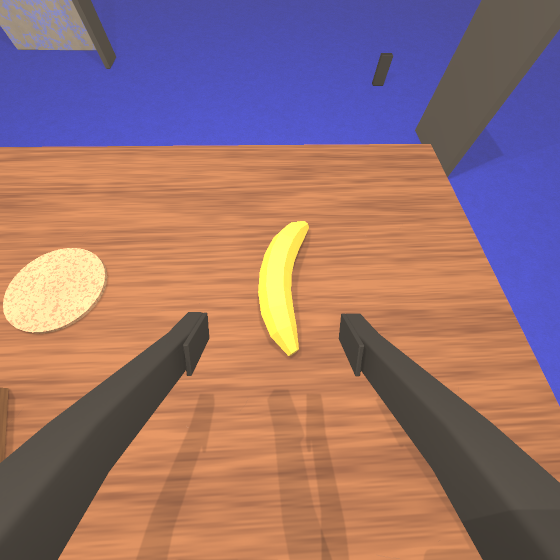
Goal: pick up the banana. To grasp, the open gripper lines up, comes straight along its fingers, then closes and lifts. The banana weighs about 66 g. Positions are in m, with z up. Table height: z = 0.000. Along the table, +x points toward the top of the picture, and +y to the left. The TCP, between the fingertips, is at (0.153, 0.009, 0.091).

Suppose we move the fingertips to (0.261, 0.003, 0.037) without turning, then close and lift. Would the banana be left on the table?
Yes
